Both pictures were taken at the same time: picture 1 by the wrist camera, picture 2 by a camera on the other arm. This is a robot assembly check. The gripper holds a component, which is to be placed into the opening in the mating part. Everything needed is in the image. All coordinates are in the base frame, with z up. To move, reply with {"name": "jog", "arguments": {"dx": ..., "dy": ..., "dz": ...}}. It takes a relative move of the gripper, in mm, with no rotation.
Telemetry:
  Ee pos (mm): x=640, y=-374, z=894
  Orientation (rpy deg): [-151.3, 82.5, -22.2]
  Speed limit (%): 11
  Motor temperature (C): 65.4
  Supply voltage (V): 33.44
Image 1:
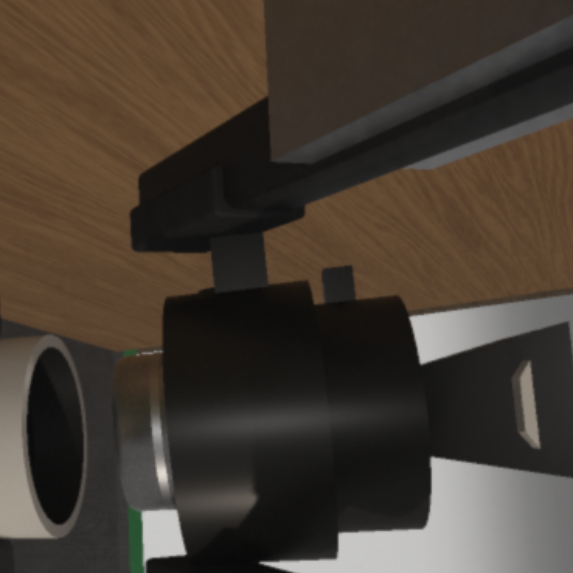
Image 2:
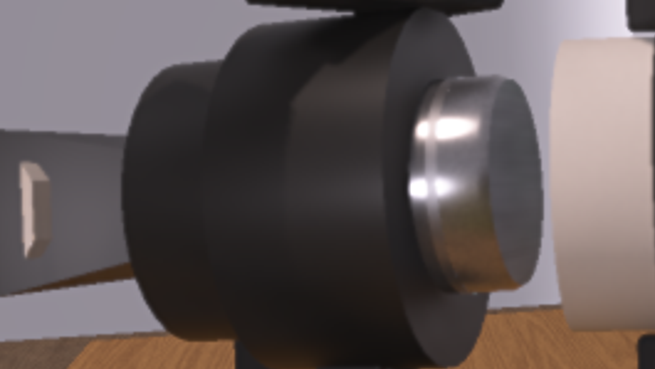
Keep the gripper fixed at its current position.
{"name": "jog", "arguments": {"dx": 0, "dy": 0, "dz": 0}}
